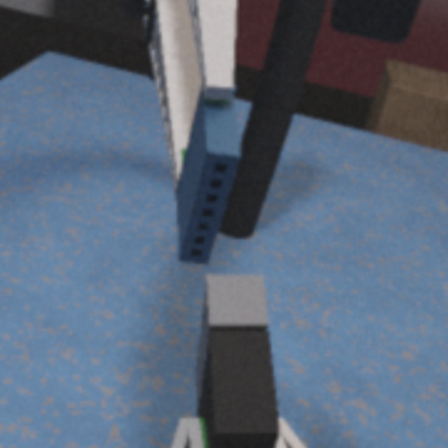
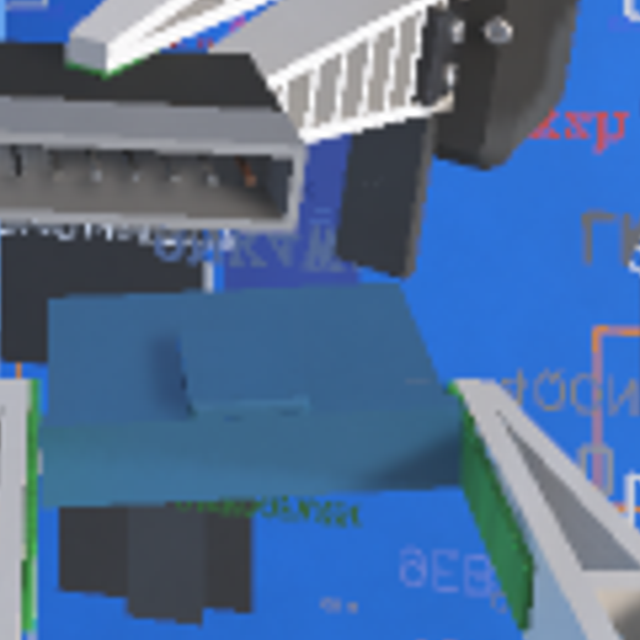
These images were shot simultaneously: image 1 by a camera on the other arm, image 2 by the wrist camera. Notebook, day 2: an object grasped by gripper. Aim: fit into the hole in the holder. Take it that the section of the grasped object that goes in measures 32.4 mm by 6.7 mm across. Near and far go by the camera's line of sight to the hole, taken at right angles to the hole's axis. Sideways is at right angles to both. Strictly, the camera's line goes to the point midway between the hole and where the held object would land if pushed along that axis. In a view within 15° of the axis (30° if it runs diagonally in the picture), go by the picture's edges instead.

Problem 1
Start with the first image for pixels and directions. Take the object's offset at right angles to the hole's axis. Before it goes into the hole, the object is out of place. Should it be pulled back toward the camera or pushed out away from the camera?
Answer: Pushed out
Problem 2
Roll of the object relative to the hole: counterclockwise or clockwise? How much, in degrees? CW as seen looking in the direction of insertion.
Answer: counterclockwise, 8°
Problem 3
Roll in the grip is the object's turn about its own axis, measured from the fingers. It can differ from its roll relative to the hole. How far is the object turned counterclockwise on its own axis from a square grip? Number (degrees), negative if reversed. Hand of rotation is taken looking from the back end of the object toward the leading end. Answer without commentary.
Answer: +3
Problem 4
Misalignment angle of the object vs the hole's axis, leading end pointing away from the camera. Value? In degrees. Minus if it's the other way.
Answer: -6
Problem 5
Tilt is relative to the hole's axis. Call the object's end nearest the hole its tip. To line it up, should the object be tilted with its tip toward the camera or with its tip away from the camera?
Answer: Tilt it 6° with its tip away from the camera.
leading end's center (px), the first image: x=207, y=212
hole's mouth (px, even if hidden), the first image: x=226, y=327
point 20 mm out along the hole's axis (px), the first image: x=220, y=244
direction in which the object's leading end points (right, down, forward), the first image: [0.00, 0.67, -0.74]
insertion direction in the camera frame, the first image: [0.00, 0.75, -0.67]
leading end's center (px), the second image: x=224, y=322
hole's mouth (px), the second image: x=138, y=182
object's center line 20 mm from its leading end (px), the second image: x=247, y=438
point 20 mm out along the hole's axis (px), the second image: x=170, y=269
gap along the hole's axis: 24.7 mm
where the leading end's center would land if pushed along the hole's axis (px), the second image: x=178, y=209
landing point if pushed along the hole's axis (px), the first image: x=213, y=314
